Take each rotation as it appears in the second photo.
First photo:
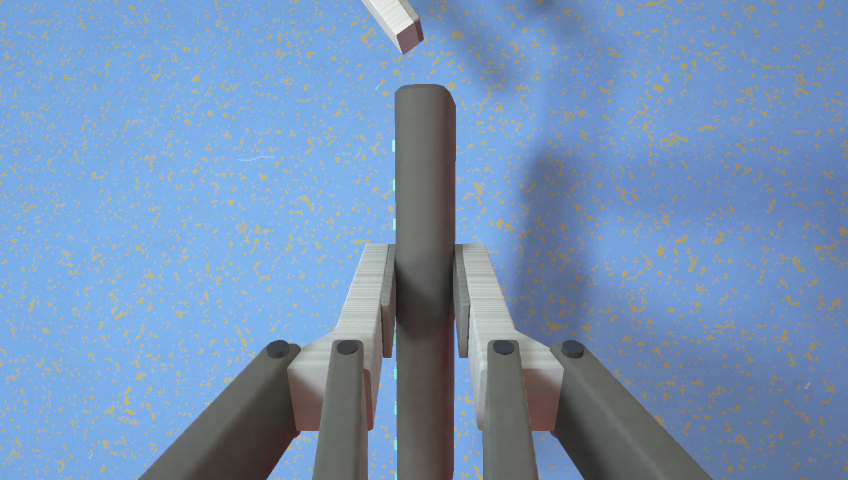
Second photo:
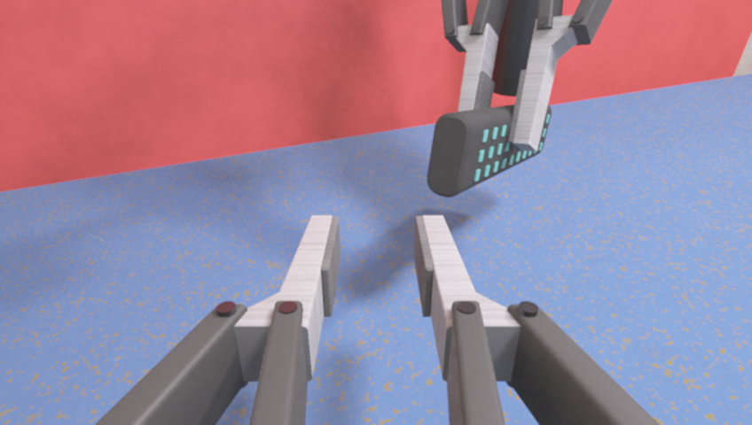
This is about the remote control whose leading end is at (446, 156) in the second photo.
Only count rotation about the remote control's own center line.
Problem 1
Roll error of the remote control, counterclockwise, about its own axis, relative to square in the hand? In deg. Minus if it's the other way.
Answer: -8
